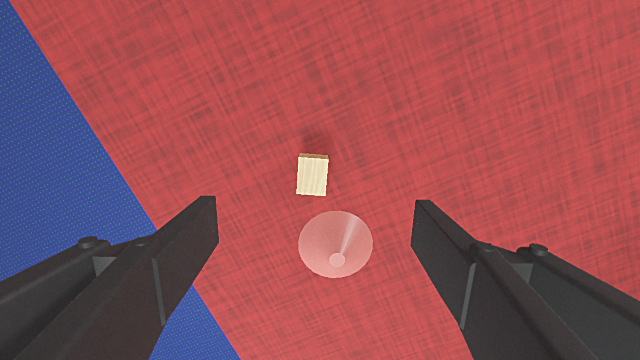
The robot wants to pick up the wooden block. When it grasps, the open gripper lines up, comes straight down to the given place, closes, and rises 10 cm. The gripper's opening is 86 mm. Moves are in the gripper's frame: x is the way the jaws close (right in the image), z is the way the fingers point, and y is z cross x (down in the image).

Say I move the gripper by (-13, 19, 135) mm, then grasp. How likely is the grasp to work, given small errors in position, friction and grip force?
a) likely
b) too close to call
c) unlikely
b

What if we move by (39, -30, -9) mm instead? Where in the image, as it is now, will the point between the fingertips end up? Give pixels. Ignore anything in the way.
(417, 162)

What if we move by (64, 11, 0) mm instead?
(456, 245)

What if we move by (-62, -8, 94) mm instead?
(231, 155)

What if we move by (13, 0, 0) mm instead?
(345, 222)
